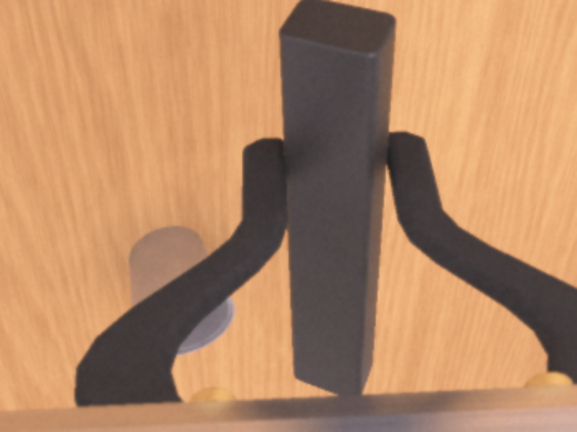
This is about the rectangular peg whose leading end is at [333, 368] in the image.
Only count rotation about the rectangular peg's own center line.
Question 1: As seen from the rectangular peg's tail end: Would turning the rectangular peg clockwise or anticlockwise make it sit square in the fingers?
Anticlockwise
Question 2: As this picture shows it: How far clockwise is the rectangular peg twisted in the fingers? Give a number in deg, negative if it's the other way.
+24.4
